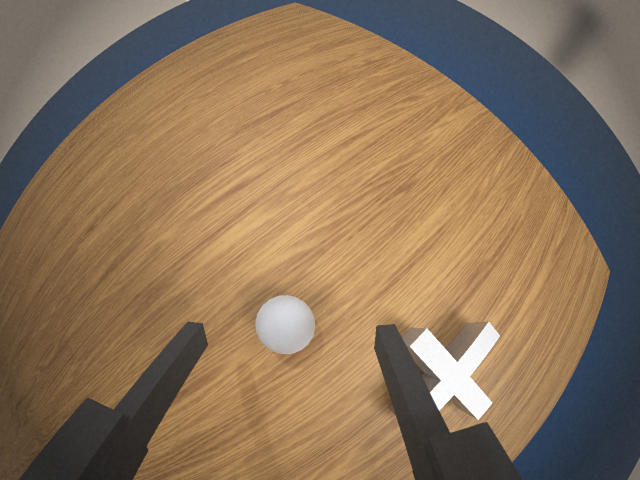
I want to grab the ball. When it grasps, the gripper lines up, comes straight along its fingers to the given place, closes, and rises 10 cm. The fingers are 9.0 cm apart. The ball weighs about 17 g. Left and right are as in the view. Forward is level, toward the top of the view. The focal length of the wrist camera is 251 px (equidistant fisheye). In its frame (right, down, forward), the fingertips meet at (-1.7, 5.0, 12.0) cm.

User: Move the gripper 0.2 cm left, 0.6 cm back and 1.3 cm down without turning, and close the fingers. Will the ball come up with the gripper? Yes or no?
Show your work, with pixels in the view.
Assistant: Open fingertips: (212, 342) and (367, 345)
Their height above the table: 3.8 cm
Way in: clear.
Between the pads: nothing. They close 0.4 cm short of it.
Answer: No

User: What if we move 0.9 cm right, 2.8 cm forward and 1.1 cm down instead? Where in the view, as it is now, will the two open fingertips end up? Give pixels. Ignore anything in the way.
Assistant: (229, 286) and (384, 285)

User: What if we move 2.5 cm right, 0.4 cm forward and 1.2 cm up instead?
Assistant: (241, 330) and (428, 325)

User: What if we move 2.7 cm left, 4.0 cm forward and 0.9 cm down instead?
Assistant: (179, 264) and (323, 265)

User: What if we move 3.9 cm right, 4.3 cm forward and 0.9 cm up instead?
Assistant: (273, 254) and (443, 250)

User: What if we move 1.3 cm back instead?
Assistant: (205, 357) and (375, 361)

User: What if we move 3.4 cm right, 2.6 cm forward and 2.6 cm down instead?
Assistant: (276, 295) and (416, 291)

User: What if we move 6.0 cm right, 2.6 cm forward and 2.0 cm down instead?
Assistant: (316, 293) and (453, 286)

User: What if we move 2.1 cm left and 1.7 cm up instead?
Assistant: (157, 329) and (336, 341)
